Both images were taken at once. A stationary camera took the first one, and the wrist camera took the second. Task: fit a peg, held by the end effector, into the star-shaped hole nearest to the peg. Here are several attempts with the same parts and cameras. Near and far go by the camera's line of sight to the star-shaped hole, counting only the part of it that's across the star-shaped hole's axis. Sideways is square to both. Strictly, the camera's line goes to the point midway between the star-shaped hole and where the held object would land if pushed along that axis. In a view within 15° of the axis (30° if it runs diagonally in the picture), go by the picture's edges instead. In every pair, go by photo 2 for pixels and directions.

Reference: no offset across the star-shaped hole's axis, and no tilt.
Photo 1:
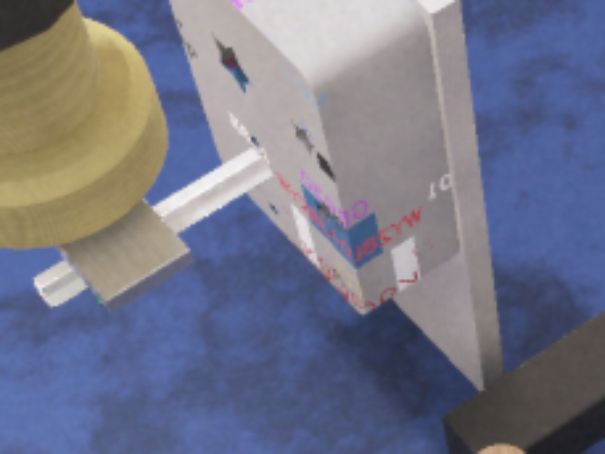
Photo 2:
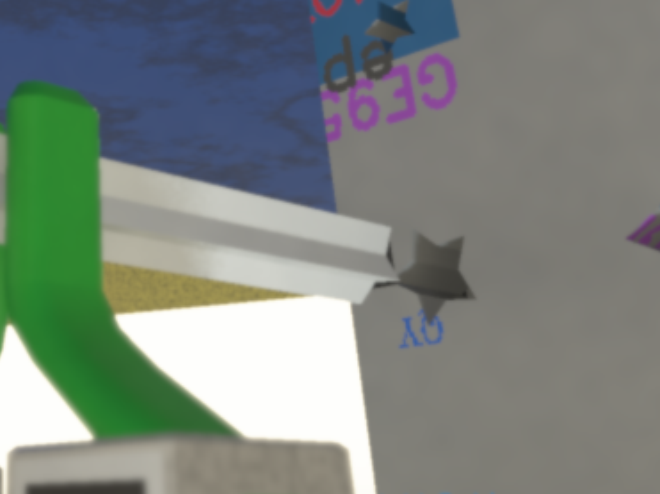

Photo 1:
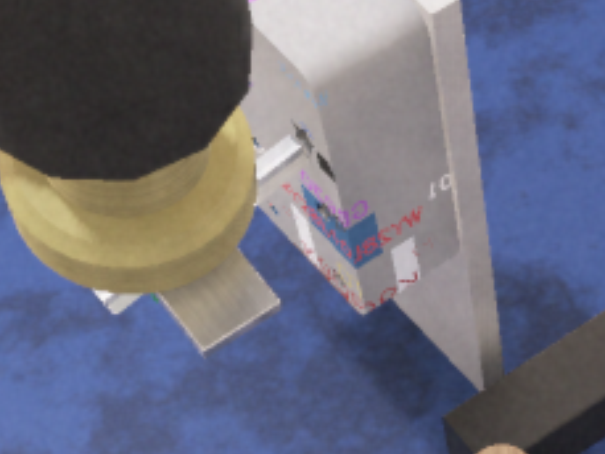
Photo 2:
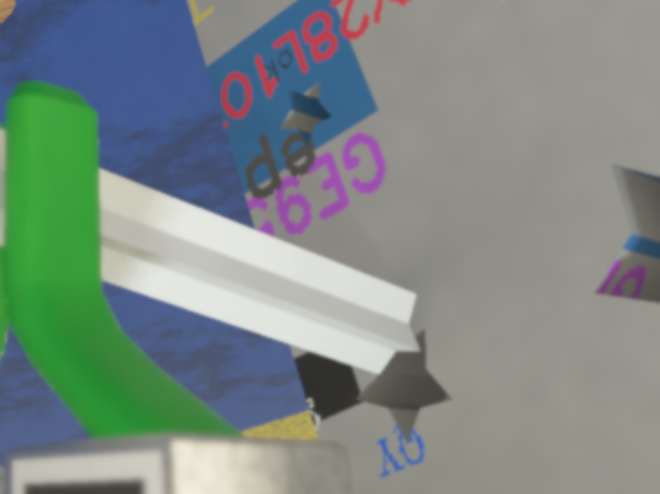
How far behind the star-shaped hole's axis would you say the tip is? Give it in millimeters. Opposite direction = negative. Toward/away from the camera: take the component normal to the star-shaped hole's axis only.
0.8
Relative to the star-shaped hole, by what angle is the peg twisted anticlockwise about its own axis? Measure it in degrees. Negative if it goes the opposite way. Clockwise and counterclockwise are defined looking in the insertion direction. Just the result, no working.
-14.1
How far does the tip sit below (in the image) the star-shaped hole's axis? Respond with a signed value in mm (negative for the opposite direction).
-5.4
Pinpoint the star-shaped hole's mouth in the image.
[400, 380]

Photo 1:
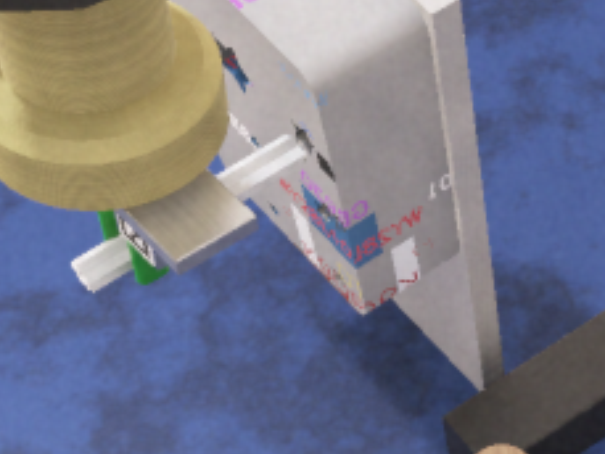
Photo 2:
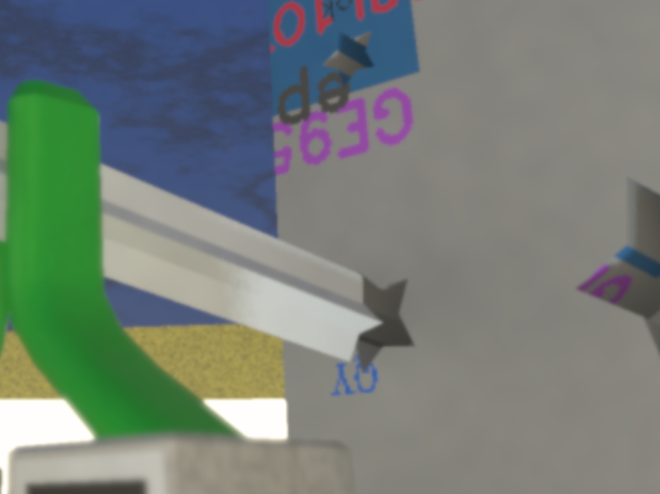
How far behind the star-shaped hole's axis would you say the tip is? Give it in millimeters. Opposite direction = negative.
1.4
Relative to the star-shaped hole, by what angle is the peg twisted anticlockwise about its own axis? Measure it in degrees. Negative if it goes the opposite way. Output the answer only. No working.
20.8
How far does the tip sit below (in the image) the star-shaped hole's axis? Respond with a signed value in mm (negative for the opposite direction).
0.9
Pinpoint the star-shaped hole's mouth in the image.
[372, 317]

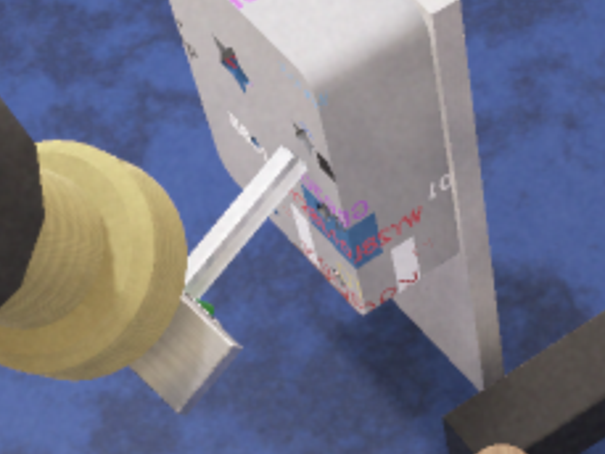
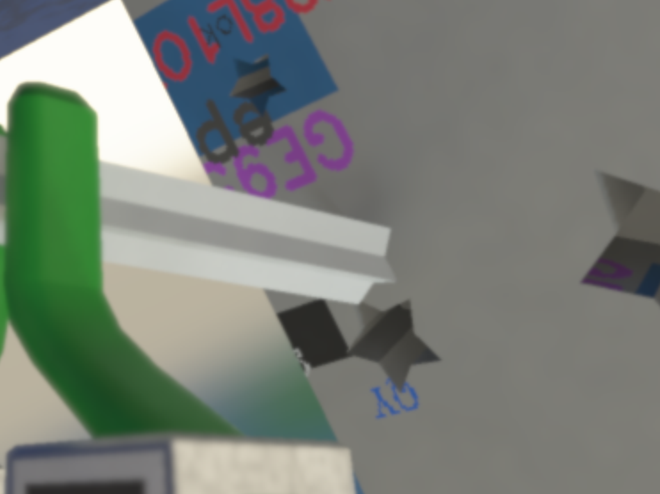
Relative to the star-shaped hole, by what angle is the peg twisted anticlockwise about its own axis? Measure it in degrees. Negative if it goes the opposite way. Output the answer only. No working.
-8.8
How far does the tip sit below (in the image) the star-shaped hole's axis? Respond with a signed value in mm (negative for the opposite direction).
-8.2
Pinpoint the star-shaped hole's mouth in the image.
[389, 340]

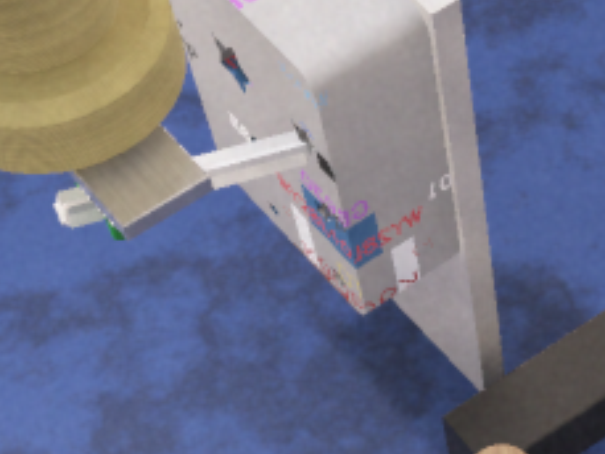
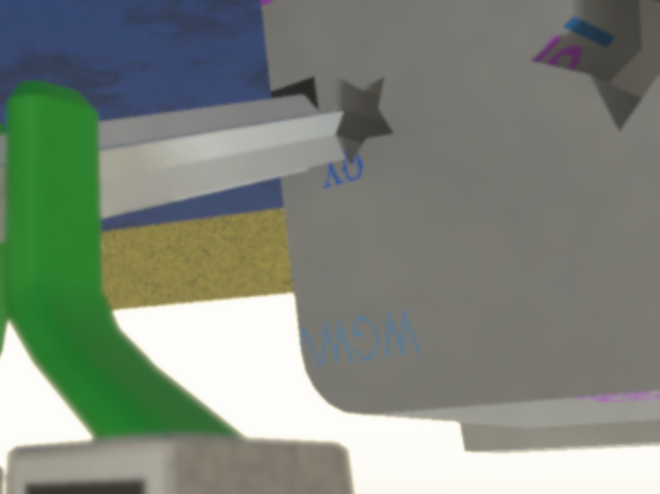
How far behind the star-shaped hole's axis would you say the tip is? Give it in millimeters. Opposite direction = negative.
2.4
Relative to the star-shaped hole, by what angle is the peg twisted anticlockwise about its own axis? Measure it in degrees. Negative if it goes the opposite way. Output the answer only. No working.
-17.2
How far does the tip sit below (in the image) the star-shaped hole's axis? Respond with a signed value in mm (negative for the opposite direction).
3.7
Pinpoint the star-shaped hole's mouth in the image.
[355, 115]

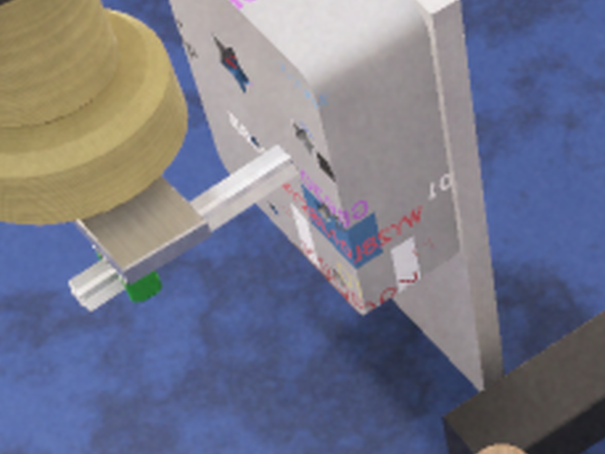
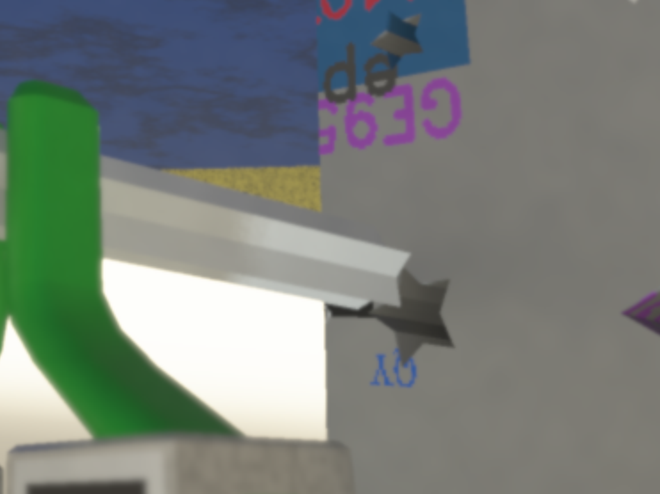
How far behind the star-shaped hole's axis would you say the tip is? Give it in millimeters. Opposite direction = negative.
0.9
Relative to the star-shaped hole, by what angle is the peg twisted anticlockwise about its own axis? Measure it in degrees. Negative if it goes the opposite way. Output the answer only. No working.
-16.2
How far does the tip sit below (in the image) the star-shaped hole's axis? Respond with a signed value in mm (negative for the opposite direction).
-4.0
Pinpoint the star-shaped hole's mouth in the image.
[413, 313]
